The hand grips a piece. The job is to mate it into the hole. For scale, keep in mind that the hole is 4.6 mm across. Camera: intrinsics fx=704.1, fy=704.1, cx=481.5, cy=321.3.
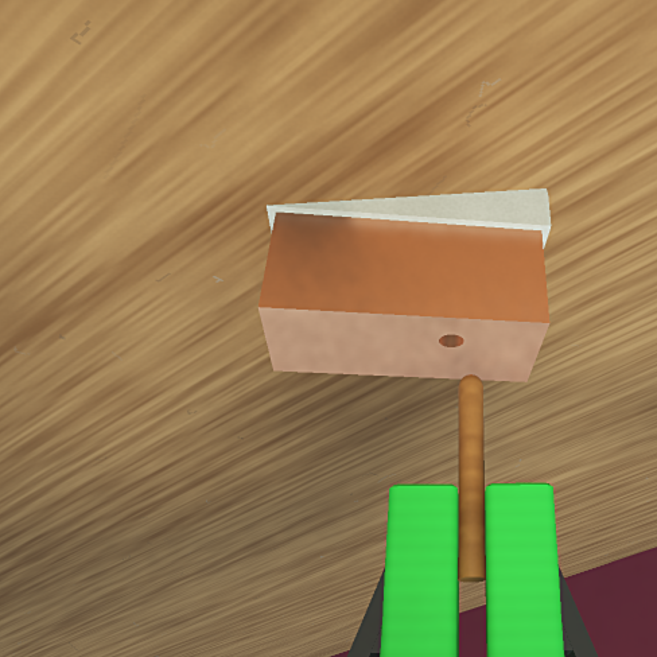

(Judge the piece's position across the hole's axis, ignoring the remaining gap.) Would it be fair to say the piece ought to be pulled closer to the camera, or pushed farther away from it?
pulled
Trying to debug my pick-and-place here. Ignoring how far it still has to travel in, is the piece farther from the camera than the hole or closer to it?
Farther
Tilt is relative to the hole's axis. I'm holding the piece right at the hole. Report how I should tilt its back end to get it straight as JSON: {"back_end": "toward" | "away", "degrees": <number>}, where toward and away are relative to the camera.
{"back_end": "toward", "degrees": 2}
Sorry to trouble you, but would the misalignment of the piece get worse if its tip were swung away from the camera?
No
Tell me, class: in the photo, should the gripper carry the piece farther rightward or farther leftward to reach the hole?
It should carry it farther leftward.
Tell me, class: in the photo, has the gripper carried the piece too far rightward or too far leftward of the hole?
It has carried it too far rightward.
